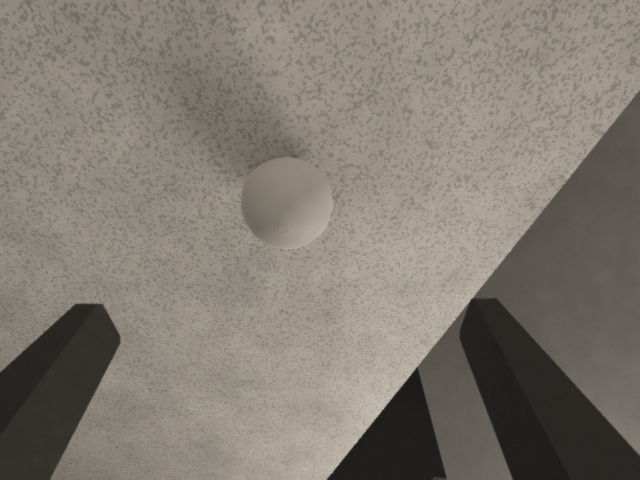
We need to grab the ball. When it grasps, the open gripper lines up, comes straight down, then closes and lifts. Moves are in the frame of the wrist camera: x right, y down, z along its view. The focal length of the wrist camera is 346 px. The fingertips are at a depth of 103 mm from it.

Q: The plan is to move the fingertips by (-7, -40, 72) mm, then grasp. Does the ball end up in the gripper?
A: Yes

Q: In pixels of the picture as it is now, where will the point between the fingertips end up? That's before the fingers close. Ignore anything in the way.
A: (287, 206)

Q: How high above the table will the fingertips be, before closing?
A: 27 mm

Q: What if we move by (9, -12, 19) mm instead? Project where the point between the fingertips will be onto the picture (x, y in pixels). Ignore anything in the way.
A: (319, 272)

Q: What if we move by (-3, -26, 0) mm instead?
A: (278, 231)

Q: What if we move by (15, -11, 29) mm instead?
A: (335, 271)

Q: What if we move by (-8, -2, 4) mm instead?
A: (263, 308)

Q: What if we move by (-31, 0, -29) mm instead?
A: (129, 349)

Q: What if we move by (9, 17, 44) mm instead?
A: (318, 334)

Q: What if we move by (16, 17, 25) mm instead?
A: (337, 348)
